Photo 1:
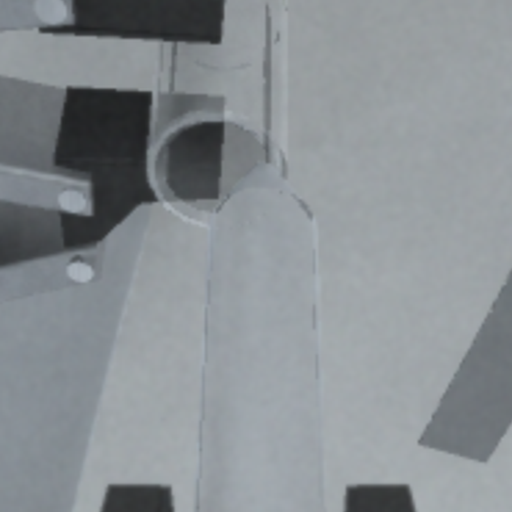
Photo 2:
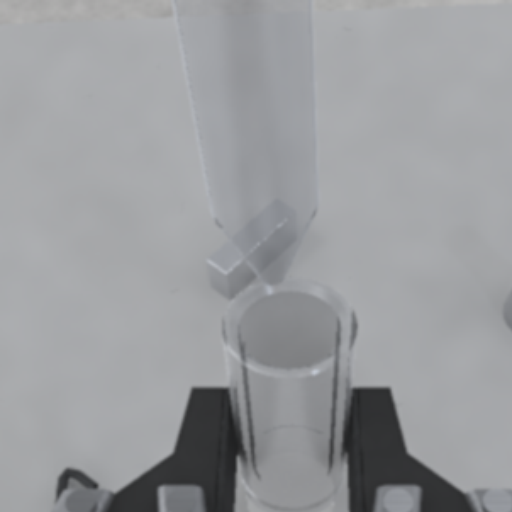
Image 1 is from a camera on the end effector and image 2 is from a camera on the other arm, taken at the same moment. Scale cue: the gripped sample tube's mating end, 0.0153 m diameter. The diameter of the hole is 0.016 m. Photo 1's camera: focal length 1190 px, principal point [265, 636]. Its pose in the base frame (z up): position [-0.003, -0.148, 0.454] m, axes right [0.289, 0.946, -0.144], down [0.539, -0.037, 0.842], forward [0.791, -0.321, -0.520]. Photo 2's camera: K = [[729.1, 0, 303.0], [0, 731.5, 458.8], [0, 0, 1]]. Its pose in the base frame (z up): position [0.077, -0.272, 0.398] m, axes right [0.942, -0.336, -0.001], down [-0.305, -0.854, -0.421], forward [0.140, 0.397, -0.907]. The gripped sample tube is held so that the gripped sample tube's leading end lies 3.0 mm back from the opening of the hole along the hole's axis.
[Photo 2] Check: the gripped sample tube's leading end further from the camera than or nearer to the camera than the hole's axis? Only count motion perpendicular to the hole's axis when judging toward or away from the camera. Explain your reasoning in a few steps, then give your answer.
Photo 2: tip at [272, 276], hole at [289, 323]
Photo 1: tip at [263, 173], hole at [216, 173]
Let g be the gap along the axis, d the offset away from photo 2's camera, and s the offset to the right in photo 2
s ≈ -2.4 mm
In photo 2 it looks 7.1 mm out along the axis: 0.69 g + 0.73 d + 0.01 s = 7.1
In photo 1 it looks 6.8 mm across the axis (right is positive): 1.0 d + 0.07 s = 6.8
Solving: g = 3.0 mm, d = 7.0 mm
Answer: Further
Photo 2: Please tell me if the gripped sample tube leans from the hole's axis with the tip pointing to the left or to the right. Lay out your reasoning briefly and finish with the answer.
Tip at [272, 276]
30 mm back along its center line: [252, 89]
If it were straight, that would be at [263, 89]
The difference has a component of 11.2 px to the left
At about 8.3 px/mm, that's 11.2 / 8.3 = 1.3 mm
Its rear end leans asin(1.3 / 30) = 2° that way, so its tip points to the right
Answer: Right
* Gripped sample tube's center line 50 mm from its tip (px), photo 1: [260, 424]
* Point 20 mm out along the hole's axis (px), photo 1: [212, 267]
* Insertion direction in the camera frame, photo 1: [0.01, -0.85, 0.52]
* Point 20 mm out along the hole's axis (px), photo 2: [287, 215]
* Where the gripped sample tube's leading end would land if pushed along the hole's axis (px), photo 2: [273, 290]
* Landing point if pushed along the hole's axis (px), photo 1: [263, 160]
